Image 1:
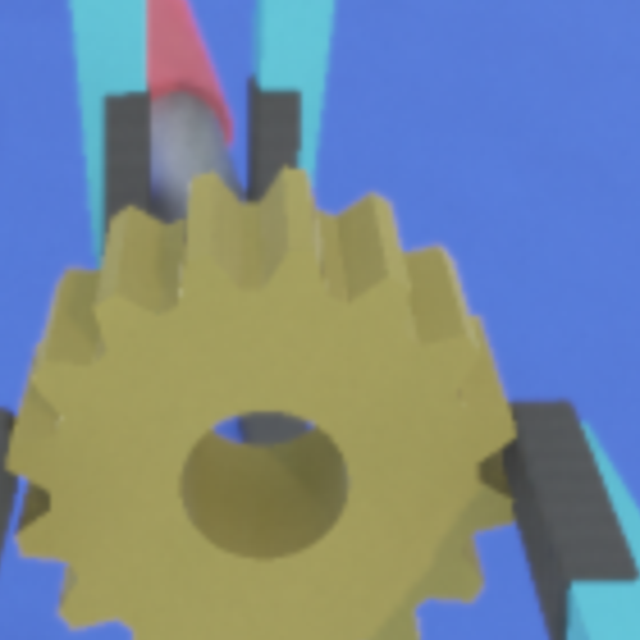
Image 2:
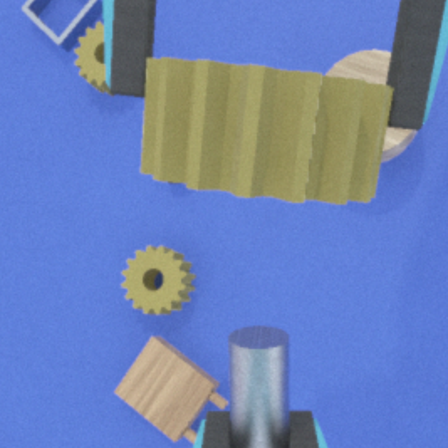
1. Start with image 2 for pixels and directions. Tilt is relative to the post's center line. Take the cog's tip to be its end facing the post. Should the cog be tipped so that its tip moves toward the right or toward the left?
Its tip should move toward the right.
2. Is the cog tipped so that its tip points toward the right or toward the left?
Its tip points toward the left.
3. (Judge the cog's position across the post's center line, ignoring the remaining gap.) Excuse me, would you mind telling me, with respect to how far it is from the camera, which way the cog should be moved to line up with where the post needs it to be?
Farther from the camera
